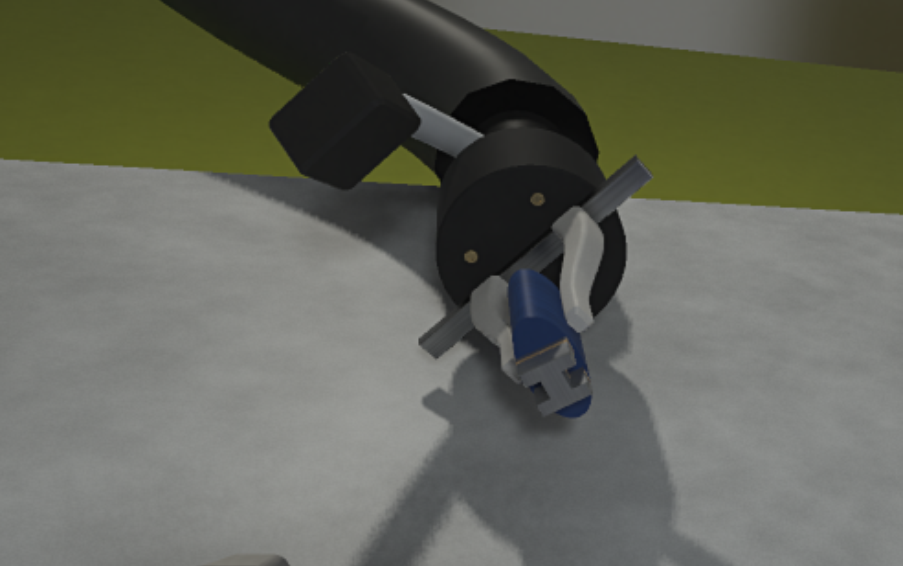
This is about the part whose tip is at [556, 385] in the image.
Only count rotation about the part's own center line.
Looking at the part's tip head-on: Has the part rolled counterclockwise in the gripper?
no
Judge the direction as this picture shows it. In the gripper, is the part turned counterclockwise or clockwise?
clockwise
